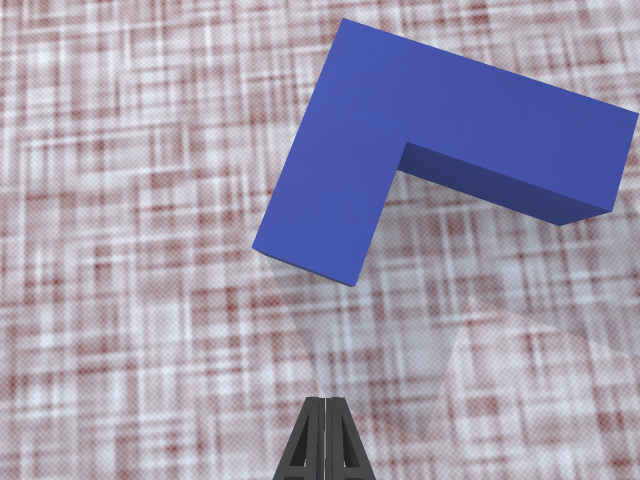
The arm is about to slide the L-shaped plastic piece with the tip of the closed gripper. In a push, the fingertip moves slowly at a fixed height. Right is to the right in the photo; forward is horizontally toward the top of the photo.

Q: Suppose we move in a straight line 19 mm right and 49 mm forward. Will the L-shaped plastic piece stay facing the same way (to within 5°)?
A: Yes
